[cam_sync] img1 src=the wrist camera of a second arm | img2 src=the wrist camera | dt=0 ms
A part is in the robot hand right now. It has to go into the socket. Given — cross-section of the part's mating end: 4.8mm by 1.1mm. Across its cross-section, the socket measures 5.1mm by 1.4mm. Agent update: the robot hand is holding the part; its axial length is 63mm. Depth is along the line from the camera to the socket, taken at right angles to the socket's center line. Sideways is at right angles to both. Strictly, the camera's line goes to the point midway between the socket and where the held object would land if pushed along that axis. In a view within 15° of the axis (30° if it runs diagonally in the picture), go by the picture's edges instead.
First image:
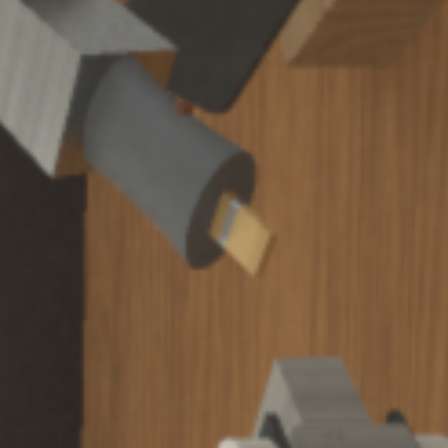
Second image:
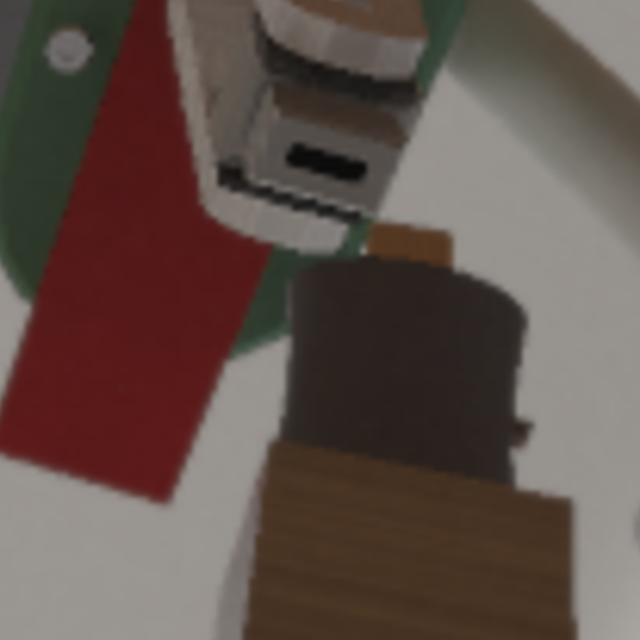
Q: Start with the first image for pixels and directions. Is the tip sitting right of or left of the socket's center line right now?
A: Right
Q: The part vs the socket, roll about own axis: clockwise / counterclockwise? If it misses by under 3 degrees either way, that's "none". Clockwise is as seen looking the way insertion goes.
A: Counterclockwise
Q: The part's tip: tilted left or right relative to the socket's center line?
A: Right
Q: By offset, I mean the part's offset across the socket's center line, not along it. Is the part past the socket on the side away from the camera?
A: No
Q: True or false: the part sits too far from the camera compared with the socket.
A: False
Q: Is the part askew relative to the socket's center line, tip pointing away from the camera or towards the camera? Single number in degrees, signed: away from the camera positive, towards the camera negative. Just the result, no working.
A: +11
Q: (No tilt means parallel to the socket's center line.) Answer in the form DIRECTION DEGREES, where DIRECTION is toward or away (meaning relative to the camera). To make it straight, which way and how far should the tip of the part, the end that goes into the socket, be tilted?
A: toward 11
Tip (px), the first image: [266, 255]
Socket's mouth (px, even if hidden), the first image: [294, 394]
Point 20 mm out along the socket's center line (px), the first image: [231, 244]
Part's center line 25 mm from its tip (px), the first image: [118, 118]
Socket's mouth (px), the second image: [326, 163]
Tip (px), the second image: [411, 232]
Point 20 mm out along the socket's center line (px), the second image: [350, 257]
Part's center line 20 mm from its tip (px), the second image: [393, 464]
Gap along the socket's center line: 13.2 mm
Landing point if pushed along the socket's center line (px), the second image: [389, 172]
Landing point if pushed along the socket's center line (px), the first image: [312, 358]
